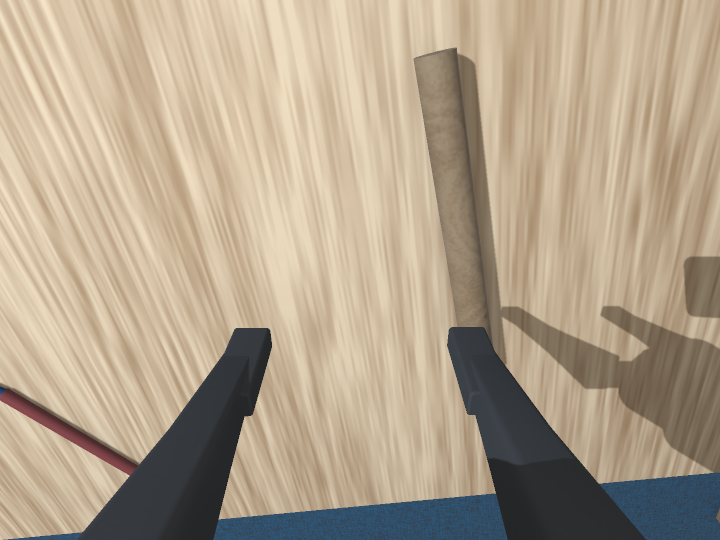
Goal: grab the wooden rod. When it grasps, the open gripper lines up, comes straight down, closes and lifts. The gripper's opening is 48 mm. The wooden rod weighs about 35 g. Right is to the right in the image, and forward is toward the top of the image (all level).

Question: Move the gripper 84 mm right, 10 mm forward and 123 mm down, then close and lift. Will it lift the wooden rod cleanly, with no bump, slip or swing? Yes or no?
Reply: No

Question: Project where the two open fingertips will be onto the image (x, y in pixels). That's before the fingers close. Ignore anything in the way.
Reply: (476, 177) and (569, 177)

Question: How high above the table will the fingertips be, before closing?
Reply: 13 mm

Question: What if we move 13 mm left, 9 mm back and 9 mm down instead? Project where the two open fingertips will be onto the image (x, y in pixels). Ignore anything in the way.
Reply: (238, 344) and (397, 344)

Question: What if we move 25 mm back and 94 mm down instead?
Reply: (310, 263) and (408, 262)
